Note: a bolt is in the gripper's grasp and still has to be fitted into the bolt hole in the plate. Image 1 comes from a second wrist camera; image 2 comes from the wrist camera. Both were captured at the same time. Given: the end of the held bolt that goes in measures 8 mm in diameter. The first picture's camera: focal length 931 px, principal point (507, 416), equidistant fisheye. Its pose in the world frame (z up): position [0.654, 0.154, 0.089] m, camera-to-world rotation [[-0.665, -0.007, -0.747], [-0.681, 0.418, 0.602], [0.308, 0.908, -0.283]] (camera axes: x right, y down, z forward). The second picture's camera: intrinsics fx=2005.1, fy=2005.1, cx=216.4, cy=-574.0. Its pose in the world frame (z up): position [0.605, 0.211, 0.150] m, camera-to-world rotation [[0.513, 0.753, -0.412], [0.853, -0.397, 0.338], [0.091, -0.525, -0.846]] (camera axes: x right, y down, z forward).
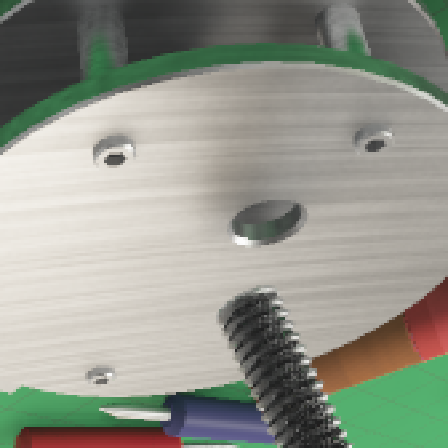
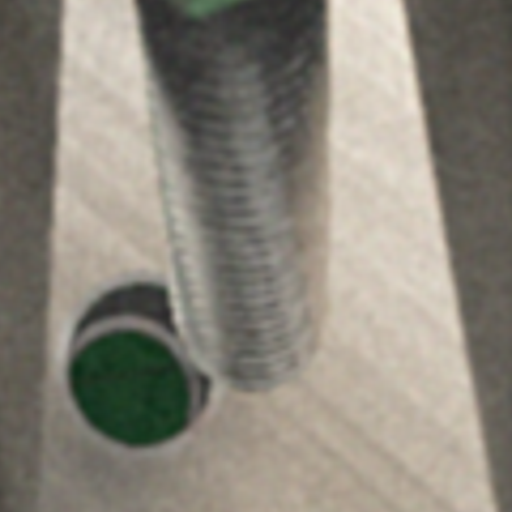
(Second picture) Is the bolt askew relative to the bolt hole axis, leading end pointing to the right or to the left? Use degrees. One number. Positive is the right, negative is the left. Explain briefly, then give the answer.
Leading end at (252, 314)
30 mm back along its center line: (235, 37)
If it were straight, that would be at (334, 198)
The difference has a component of 94.2 px to the left
At about 25.01 px/mm, that's 94.2 / 25.01 = 3.8 mm
Its back end leans asin(3.8 / 30) = 7° that way, so its leading end points to the right
Final answer: +7

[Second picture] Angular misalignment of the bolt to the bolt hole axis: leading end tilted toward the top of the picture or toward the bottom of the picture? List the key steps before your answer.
Leading end at (252, 314)
30 mm back along its center line: (235, 37)
If it were straight, that would be at (334, 198)
The difference has a component of 163.8 px toward the top of the picture
At about 25.95 px/mm, that's 163.8 / 25.95 = 6.3 mm
Its back end leans asin(6.3 / 30) = 12° that way, so its leading end points toward the bottom of the picture
Final answer: down

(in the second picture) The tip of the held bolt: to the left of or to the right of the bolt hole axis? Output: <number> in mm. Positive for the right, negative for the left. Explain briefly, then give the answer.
Leading end at (252, 314), bolt hole at (142, 361)
Gap along the axis ≈ 7.5 mm
Pushed straight in, it lands at (238, 335)
Its miss has a component of 95.6 px to the right
Scale that way ≈ 18.35 px/mm
Offset = 95.6 / 18.35 = 5.2 mm
Final answer: +5.2

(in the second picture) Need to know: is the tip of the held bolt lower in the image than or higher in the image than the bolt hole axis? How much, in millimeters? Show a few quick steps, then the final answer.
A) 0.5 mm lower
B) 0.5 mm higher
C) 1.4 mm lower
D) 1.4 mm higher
Leading end at (252, 314), bolt hole at (142, 361)
Gap along the axis ≈ 7.5 mm
Pushed straight in, it lands at (238, 335)
Its miss has a component of 27.9 px toward the top of the picture
Scale that way ≈ 20.11 px/mm
Offset = 27.9 / 20.11 = 1.4 mm
Final answer: D
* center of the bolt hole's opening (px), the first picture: (267, 223)
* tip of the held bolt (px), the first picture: (246, 302)
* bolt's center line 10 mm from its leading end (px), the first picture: (282, 380)
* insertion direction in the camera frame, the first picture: [-0.31, -0.91, 0.28]
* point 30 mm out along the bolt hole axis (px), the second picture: (185, 267)
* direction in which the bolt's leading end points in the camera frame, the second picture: [0.04, 0.69, 0.72]
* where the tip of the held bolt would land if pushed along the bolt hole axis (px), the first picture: (233, 246)
